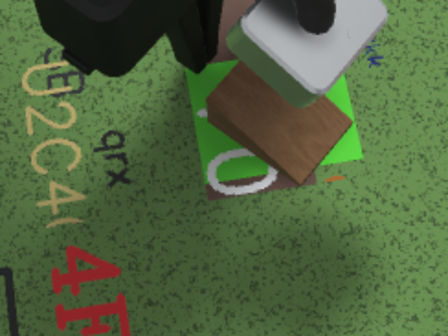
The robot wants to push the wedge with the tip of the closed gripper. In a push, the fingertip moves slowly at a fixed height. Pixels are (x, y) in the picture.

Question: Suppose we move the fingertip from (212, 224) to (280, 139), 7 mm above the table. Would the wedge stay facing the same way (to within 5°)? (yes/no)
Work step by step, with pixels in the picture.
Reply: In the picture, it goes mostly up.
The center of mass is at (268, 106).
The push's line passes right of the center of mass.
Pushing up, right of the center of mass, turns it counterclockwise.
Answer: no
